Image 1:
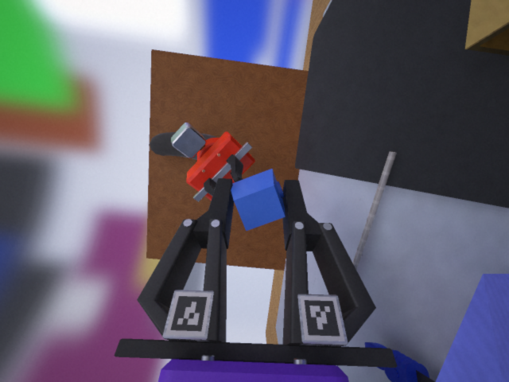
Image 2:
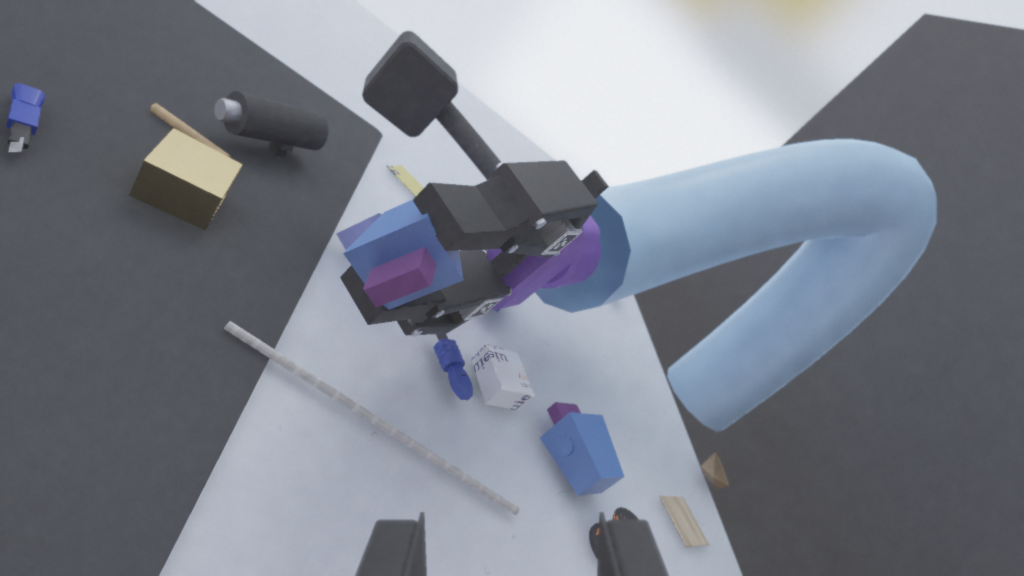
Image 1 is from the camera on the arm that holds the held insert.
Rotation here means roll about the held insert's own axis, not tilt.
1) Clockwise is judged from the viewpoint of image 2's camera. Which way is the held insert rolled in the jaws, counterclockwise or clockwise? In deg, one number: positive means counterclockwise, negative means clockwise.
-22

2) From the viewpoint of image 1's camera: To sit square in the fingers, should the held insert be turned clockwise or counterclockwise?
Clockwise

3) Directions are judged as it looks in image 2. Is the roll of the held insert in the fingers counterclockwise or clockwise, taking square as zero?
Clockwise
